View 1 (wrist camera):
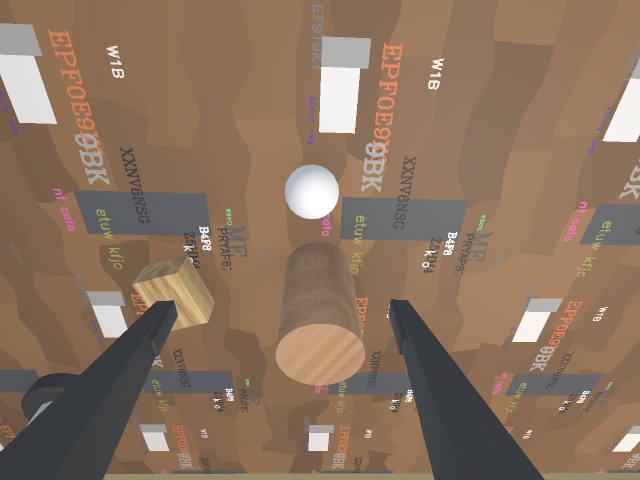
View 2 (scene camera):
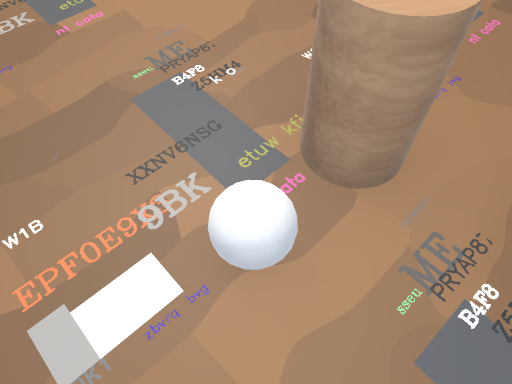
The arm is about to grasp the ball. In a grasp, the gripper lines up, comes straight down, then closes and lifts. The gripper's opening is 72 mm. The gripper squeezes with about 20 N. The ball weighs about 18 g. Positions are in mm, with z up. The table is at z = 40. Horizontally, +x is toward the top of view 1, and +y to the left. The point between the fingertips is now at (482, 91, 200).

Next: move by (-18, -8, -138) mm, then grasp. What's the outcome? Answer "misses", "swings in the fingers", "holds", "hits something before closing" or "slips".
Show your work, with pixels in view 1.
Open fingertips: (259, 193) and (360, 193)
Their height above the table: 21 mm
Way in: clear.
The fingers overlap it by 17 mm from their tips.
Width at the pads: 38 mm
Once gripped, the pads press on it about 10° from head-on.
Weight: about 18 g
Center of mass: (311, 192), 1 mm horizontally from the middle of where it's gripped
The pads can hold that.
Answer: holds

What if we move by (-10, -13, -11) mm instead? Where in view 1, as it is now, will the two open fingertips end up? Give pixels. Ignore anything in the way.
(227, 307) and (415, 306)

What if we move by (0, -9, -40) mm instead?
(227, 245) and (392, 245)

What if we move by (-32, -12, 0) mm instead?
(225, 370) and (411, 368)

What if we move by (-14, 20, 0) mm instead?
(127, 337) and (329, 335)
